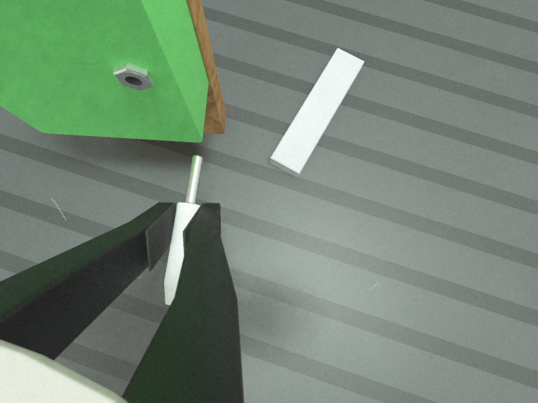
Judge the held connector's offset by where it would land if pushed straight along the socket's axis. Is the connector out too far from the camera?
Yes
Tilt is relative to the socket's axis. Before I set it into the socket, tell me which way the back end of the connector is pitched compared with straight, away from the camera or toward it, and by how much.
Away from the camera by 5°
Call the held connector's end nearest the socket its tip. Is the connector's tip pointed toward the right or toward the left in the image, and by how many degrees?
Toward the right, 2°
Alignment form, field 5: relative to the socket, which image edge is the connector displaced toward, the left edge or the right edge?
Right edge
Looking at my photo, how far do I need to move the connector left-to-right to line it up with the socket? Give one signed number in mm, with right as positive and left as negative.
-22.2 mm
